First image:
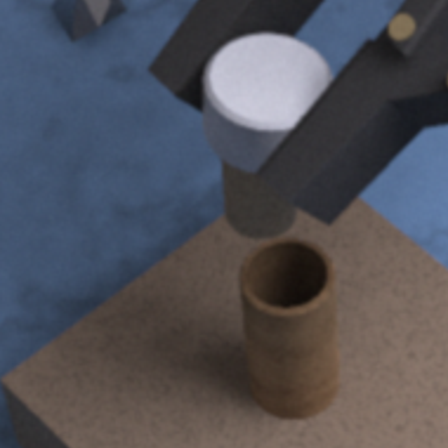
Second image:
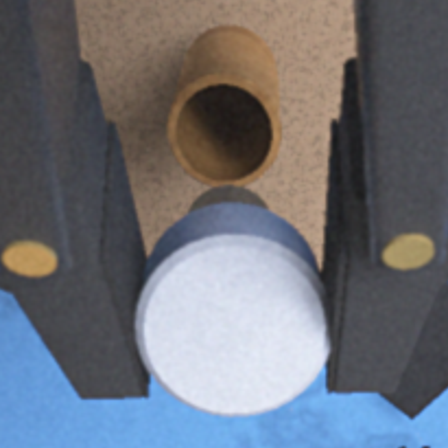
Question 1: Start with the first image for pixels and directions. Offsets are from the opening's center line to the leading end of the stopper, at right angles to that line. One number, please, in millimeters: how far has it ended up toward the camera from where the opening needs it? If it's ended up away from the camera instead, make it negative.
+4.5 mm
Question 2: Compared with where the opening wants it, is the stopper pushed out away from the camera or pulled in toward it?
Pulled in
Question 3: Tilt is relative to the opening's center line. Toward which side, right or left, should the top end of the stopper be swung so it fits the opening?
left
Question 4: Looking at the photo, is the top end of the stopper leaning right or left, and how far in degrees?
Right, 5°
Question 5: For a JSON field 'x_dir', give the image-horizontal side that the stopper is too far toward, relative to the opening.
left
